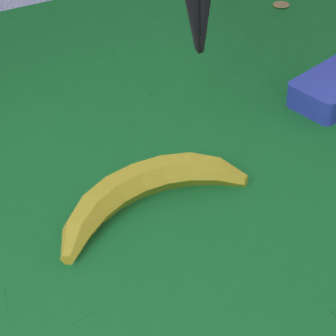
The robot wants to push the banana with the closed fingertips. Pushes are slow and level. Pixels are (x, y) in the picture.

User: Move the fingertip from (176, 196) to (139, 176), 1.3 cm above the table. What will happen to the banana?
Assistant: It slides, and turns counterclockwise by about 20° (seen from above).
